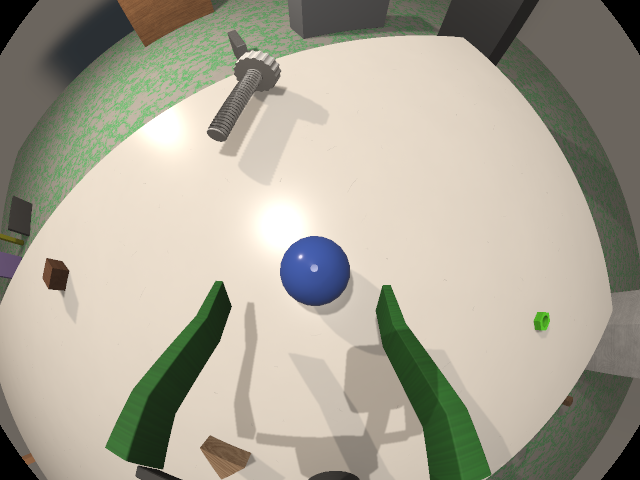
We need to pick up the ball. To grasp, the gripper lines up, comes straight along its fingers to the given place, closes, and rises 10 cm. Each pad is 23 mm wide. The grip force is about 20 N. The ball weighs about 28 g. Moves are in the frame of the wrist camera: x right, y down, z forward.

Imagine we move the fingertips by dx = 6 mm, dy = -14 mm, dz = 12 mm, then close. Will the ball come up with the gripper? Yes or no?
Yes

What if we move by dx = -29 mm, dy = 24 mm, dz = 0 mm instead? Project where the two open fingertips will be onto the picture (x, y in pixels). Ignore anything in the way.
[192, 326] and [329, 337]

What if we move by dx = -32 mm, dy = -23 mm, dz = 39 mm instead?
[208, 252] and [322, 255]

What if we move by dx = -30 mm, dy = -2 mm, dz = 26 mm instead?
[204, 281] and [325, 287]

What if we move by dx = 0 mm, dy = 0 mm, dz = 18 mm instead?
[237, 288] and [371, 291]

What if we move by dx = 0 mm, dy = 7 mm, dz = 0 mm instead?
[228, 305] and [378, 309]
